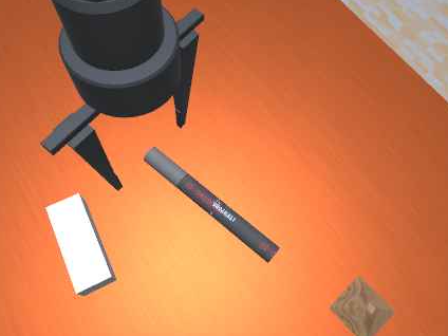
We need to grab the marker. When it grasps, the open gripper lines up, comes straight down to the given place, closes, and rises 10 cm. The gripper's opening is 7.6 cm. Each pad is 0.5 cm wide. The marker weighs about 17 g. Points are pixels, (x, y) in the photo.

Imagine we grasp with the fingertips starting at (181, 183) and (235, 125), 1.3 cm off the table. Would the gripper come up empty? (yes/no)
yes
